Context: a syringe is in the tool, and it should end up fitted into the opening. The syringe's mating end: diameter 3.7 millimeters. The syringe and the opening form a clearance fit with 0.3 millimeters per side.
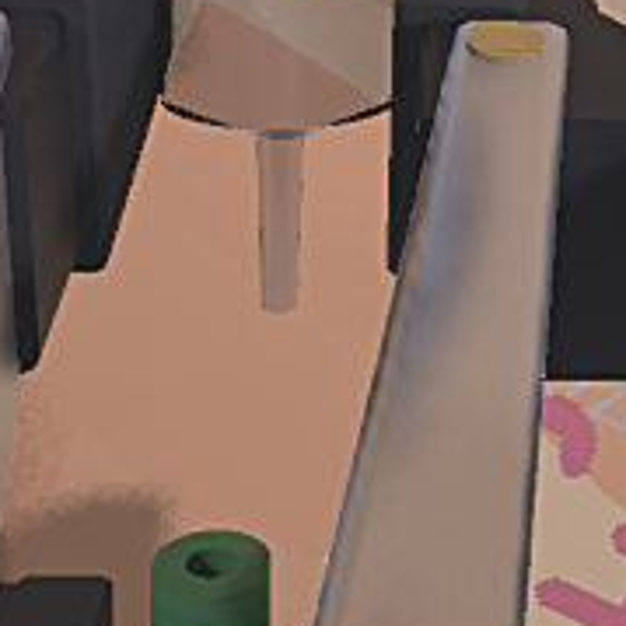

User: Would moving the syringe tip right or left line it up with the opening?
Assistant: left
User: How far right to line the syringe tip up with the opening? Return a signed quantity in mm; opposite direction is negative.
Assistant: -5
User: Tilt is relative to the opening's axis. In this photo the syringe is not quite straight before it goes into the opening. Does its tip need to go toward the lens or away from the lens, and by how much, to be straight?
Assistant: Away from the lens, 3.2°
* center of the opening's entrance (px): [211, 562]
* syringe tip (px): [279, 305]
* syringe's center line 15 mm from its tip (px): [280, 124]
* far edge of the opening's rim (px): [212, 548]
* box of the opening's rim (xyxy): [185, 548, 238, 578]
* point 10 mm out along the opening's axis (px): [213, 452]
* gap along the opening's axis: 23 mm
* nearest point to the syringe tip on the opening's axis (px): [215, 303]
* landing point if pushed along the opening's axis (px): [274, 564]
